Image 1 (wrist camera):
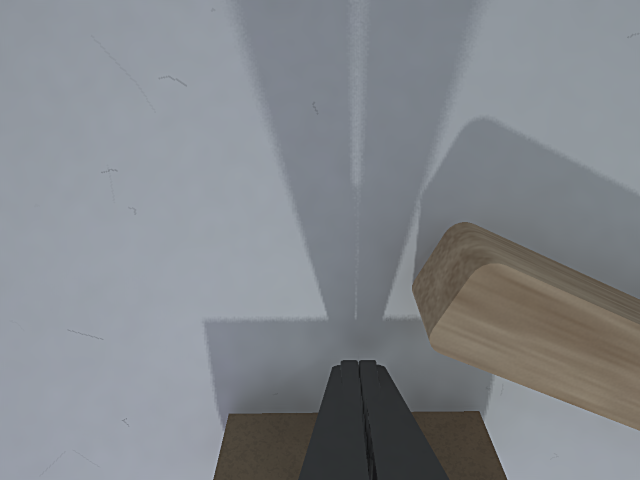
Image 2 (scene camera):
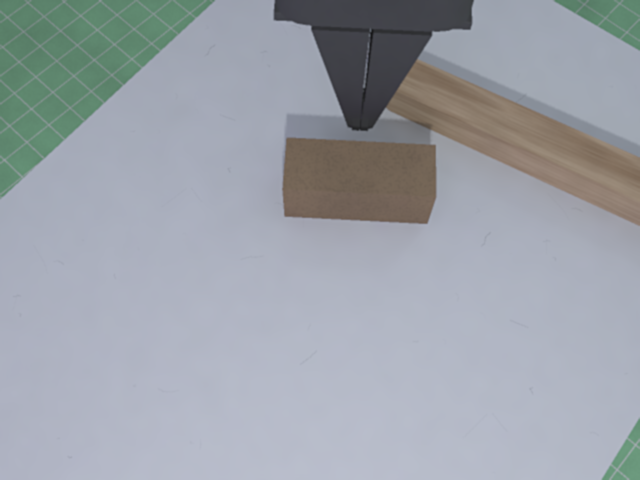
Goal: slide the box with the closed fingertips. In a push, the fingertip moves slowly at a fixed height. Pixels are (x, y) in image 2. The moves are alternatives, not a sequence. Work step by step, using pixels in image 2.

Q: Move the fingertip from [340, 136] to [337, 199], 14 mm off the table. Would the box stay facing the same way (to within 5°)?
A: Center of mass: [358, 181]
Looking along the push, its line passes 12 mm right of the center of mass.
Pushing on the right turns it counterclockwise.
Answer: No.

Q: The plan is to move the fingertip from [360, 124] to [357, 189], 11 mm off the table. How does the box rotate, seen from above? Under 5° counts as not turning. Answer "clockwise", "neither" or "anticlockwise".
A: Center of mass: [358, 181]
The line of the push goes through the center of mass.
That leaves almost no lever to turn it.
Answer: neither

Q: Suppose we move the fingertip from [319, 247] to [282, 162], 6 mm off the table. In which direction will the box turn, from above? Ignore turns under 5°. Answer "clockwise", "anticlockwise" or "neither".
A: Center of mass: [358, 181]
Looking along the push, its line passes 36 mm left of the center of mass.
Pushing on the left turns it clockwise.
Answer: clockwise

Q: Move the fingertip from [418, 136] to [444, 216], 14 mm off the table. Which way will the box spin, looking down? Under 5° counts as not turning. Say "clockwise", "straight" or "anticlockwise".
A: Center of mass: [358, 181]
Looking along the push, its line passes 45 mm left of the center of mass.
Pushing on the left turns it clockwise.
Answer: clockwise

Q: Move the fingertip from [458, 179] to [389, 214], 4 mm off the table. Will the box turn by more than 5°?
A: Center of mass: [358, 181]
Looking along the push, its line passes 22 mm left of the center of mass.
Pushing on the left turns it clockwise.
Answer: Yes
